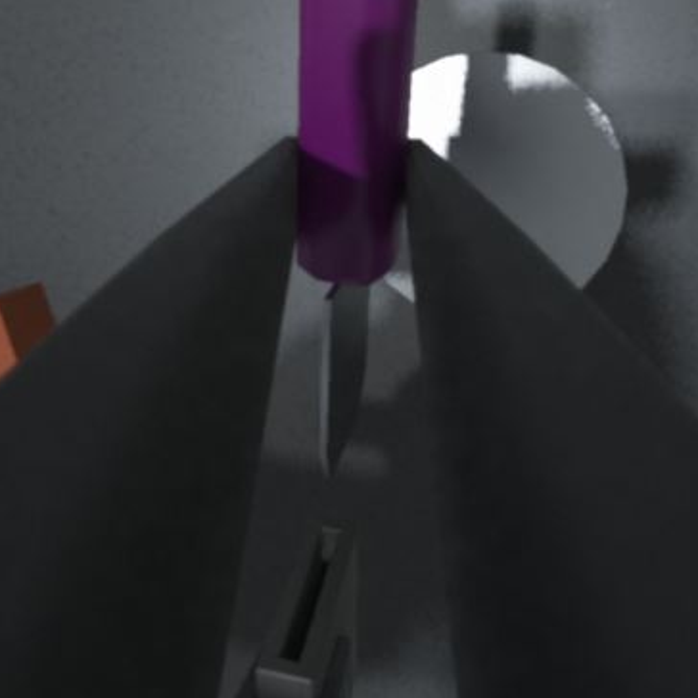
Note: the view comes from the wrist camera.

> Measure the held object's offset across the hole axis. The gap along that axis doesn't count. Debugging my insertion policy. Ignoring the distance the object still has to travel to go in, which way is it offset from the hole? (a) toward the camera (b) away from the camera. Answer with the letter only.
b

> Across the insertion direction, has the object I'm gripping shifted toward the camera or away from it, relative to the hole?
It has shifted away from the camera.

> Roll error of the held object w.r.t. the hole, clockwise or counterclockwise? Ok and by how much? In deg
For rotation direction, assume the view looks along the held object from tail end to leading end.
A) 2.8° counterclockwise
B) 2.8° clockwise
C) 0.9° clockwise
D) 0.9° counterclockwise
B

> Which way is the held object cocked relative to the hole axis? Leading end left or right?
Left

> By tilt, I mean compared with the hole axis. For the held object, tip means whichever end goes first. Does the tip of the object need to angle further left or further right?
Further right

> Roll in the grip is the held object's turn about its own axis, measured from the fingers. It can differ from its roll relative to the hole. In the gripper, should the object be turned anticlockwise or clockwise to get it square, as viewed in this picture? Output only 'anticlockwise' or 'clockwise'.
anticlockwise

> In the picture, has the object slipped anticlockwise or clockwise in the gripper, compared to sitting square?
clockwise

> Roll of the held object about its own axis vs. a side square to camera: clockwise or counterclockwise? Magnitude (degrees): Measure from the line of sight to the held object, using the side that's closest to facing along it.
Clockwise, 14.3°

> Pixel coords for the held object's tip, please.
(343, 447)

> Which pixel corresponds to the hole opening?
(311, 587)

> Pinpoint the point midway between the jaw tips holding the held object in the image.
(353, 174)

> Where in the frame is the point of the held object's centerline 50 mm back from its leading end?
(354, 160)

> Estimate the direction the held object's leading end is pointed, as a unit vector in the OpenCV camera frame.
[-0.03, 0.95, 0.32]

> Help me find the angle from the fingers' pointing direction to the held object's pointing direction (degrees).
89.6°

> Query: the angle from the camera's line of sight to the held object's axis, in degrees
51.4°

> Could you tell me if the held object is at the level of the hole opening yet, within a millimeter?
No

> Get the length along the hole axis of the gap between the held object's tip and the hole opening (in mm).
23.9 mm

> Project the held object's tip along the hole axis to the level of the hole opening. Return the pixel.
(343, 561)

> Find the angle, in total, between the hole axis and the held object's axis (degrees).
1.9°
